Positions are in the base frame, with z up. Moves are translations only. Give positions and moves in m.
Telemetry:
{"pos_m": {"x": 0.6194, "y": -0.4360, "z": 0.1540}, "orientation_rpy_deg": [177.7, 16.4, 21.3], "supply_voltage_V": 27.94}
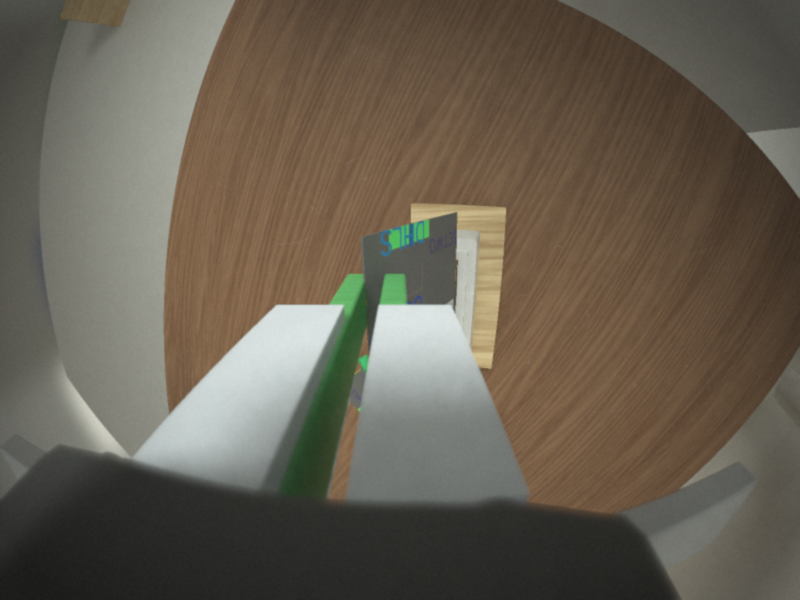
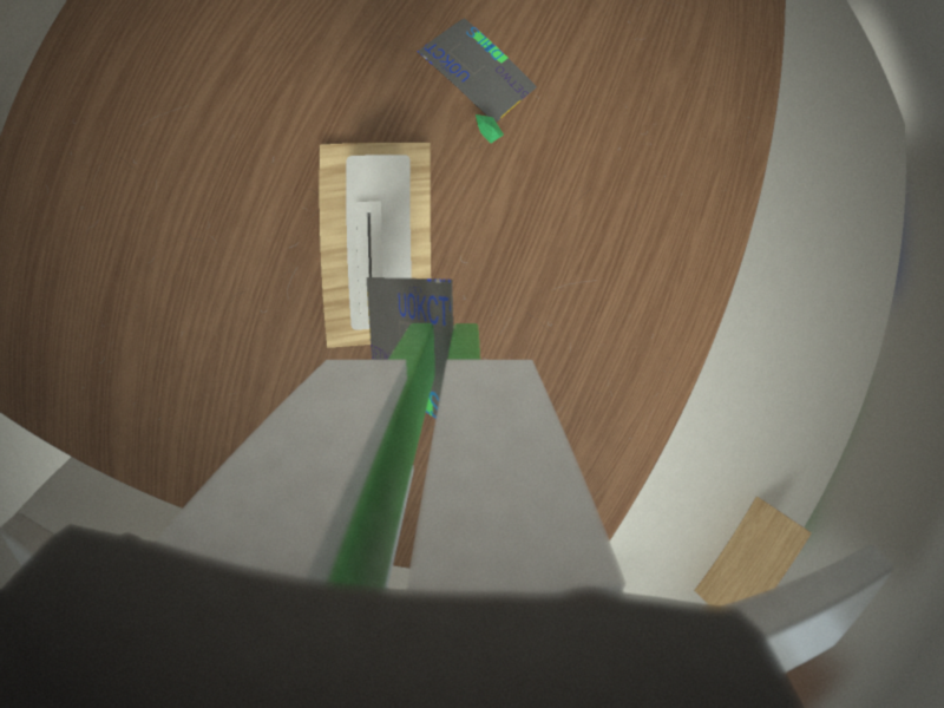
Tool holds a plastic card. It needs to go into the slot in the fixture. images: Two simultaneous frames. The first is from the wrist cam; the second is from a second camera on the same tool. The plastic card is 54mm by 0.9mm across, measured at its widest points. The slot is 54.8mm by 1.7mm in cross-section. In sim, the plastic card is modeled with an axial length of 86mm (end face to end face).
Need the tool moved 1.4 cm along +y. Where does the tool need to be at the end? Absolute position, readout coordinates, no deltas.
{"x": 0.6194, "y": -0.4220, "z": 0.1540}
